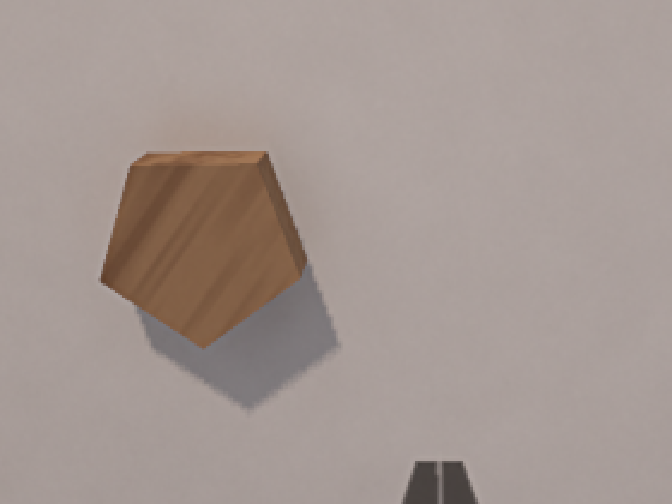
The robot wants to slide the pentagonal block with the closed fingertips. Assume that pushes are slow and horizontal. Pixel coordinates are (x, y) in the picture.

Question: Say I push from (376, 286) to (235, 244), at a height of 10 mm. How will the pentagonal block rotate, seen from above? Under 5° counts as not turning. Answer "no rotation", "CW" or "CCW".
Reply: no rotation
